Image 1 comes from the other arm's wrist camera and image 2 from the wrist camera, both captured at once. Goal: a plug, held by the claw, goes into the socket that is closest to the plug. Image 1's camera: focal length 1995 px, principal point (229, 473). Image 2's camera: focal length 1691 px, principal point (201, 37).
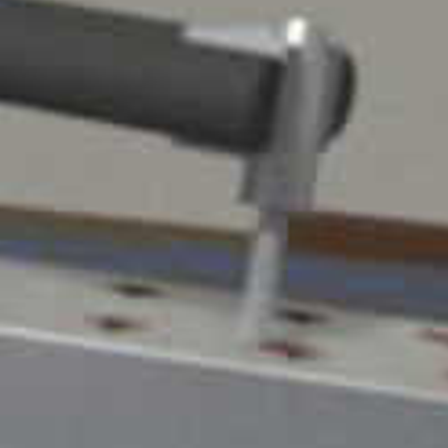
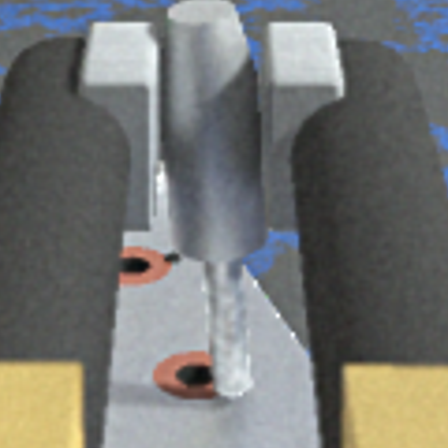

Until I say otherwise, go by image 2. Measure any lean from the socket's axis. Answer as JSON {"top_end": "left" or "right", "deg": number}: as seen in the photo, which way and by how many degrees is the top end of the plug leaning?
{"top_end": "left", "deg": 5}
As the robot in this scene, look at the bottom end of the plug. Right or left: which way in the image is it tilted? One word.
right
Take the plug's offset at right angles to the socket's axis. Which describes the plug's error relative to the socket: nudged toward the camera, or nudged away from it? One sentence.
It's nudged toward the camera.
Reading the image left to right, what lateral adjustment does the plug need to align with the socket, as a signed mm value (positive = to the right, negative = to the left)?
-3.8 mm
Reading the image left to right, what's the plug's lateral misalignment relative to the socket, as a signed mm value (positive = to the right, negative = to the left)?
+3.8 mm
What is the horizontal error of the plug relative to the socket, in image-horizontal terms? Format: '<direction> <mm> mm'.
right 3.8 mm
